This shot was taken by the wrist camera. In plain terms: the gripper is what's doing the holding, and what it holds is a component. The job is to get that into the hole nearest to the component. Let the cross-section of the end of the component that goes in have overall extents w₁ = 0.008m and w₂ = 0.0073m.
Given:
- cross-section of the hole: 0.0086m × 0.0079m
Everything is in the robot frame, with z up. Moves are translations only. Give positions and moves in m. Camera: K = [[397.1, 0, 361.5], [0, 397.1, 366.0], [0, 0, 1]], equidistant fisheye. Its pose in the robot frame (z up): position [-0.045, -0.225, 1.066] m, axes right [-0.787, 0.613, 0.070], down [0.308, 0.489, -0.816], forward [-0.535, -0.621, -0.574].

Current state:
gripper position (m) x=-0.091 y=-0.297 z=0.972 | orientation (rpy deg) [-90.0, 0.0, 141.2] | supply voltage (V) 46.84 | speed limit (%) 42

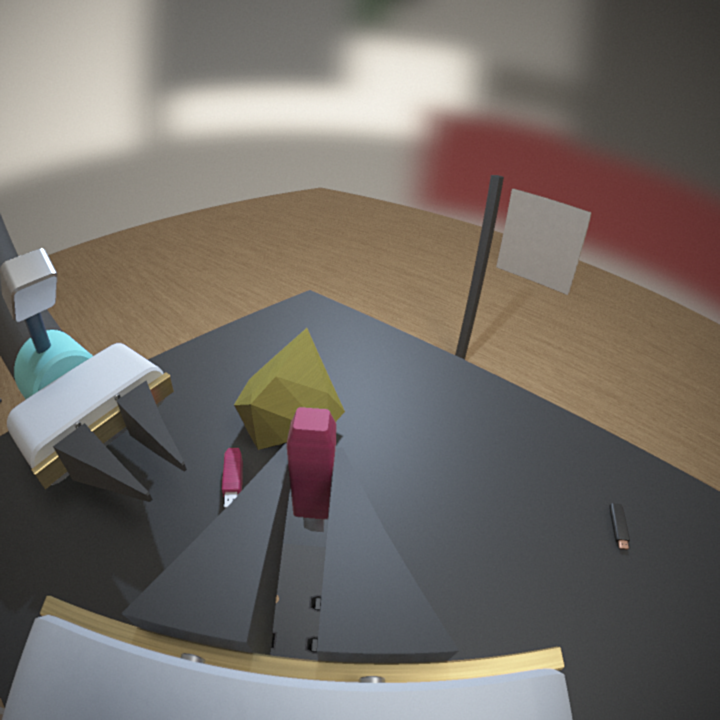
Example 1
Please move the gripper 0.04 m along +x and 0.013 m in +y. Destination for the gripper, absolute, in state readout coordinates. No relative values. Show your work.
Now at x=-0.091 y=-0.297 z=0.972
Move by x=0.040 y=0.013 z=0.000
x: -0.091 + 0.040 = -0.051
y: -0.297 + 0.013 = -0.284
z: 0.972 + 0.000 = 0.972
Answer: x=-0.051 y=-0.284 z=0.972
